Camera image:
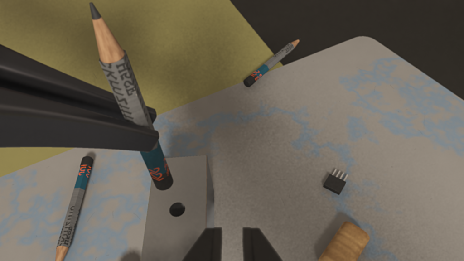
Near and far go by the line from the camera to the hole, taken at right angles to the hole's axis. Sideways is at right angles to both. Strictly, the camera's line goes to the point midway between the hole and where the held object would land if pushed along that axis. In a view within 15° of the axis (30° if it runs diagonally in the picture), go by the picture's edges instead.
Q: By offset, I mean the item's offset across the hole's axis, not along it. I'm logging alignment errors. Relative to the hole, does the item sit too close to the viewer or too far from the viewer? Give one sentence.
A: It sits too close to the viewer.
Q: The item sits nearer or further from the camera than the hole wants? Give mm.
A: Nearer, 7.6 mm.
